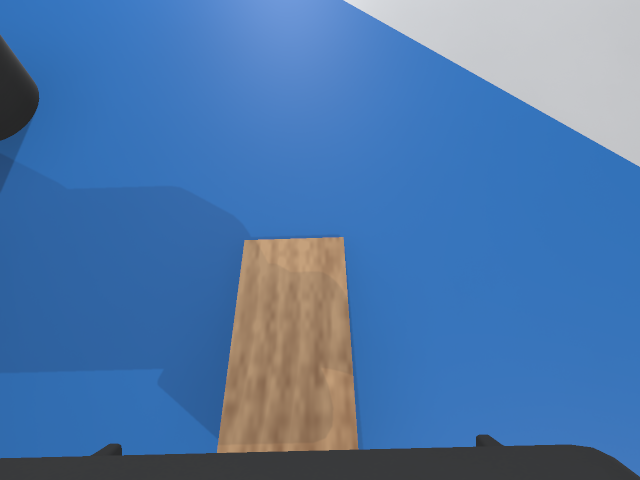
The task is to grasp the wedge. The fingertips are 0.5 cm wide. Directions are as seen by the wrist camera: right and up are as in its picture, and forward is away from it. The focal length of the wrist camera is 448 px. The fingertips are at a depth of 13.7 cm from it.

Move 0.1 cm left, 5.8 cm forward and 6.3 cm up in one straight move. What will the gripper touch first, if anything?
Nothing
